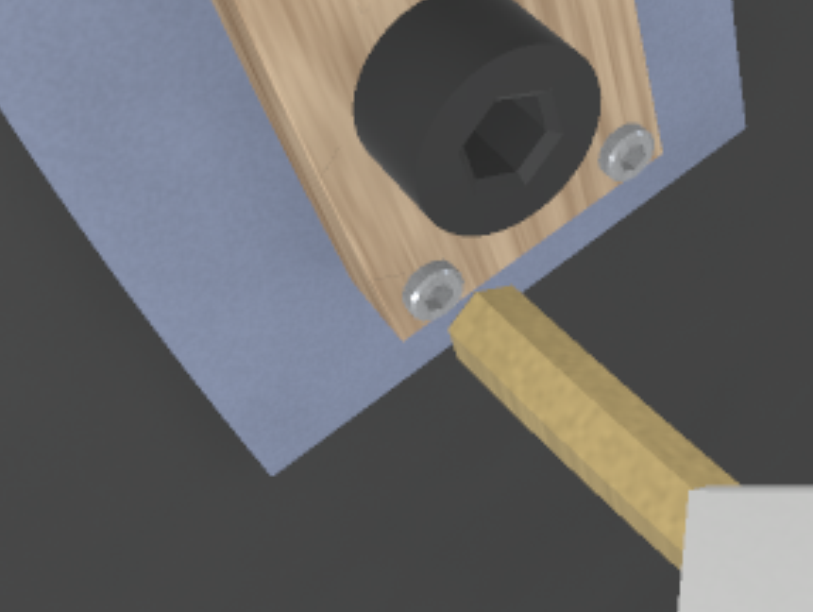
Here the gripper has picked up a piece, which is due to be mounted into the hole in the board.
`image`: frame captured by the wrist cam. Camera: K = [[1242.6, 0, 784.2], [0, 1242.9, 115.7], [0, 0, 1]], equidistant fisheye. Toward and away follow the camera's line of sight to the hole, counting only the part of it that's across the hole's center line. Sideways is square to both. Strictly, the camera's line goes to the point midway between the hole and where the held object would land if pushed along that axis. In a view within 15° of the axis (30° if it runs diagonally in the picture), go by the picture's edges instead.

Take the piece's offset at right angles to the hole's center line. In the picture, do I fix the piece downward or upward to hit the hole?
Fix it upward in the picture.

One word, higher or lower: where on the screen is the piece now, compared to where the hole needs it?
lower

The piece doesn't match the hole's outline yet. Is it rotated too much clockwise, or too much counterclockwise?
It's rotated too much clockwise.

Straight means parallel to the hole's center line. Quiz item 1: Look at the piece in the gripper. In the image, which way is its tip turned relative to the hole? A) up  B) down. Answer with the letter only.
B

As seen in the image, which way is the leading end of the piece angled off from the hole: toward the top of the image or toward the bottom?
bottom

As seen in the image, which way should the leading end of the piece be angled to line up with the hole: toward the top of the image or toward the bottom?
top

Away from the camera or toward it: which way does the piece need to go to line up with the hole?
toward
